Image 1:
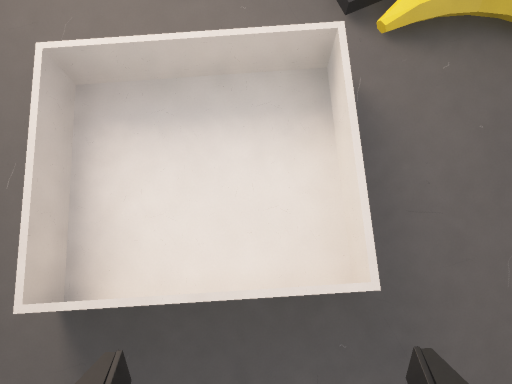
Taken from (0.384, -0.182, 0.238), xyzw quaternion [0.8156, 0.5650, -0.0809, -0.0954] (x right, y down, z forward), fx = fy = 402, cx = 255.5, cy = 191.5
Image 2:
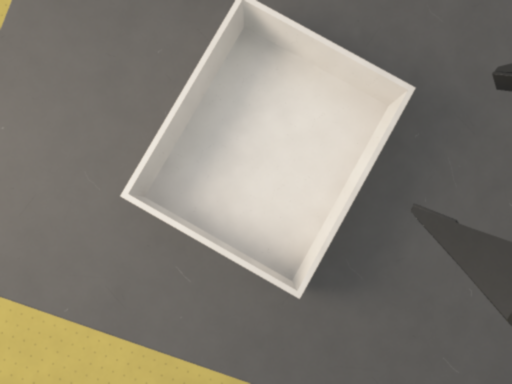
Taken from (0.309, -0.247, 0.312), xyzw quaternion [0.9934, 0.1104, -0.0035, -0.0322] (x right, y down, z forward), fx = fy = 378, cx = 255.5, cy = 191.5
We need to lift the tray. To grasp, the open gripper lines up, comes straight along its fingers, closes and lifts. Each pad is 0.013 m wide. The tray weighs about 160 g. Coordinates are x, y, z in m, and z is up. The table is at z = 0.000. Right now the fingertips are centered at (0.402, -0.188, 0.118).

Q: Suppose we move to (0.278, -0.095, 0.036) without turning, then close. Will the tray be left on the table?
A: No.

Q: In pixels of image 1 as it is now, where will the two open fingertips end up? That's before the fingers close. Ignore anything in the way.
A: (274, 57) and (413, 54)

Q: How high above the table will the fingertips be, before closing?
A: 0.036 m
